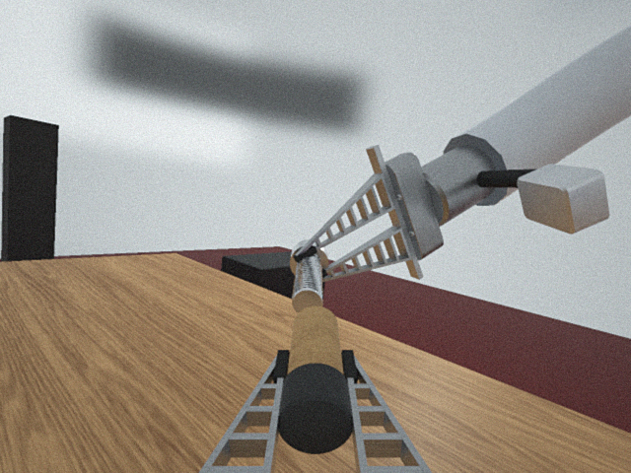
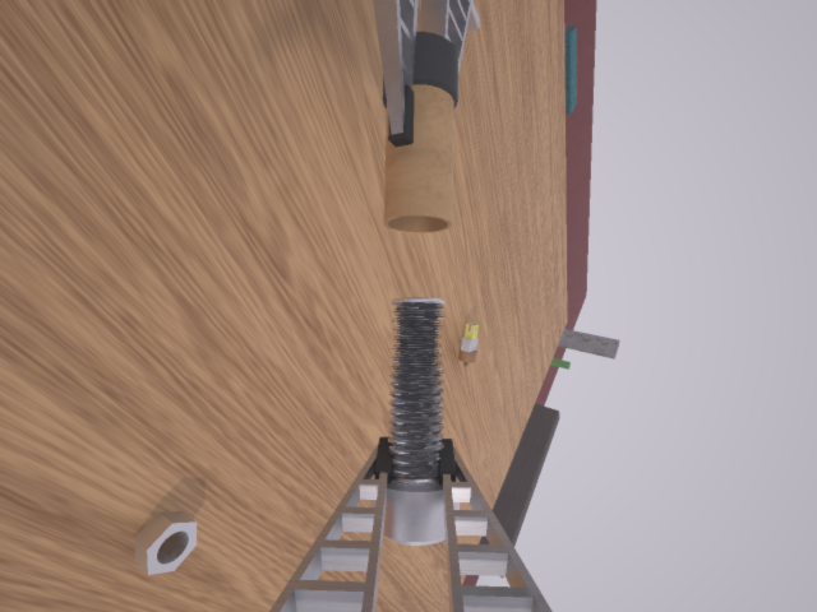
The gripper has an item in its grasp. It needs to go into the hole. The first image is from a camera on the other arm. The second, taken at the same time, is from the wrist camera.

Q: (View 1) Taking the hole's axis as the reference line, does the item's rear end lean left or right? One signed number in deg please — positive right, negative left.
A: 0
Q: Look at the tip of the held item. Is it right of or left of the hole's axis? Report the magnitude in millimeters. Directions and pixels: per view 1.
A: 5.0 mm left
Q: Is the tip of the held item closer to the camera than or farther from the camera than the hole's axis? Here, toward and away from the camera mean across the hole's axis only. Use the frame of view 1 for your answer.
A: Farther
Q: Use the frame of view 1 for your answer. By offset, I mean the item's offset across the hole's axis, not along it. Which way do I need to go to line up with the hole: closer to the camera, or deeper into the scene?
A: Closer to the camera.
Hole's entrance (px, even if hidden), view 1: [315, 325]
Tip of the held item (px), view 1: [307, 303]
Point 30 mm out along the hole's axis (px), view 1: [315, 298]
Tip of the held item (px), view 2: [418, 300]
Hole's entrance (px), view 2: [417, 224]
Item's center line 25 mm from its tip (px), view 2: [417, 370]
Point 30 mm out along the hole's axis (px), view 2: [416, 309]
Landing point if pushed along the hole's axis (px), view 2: [419, 228]
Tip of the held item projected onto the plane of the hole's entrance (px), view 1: [306, 328]
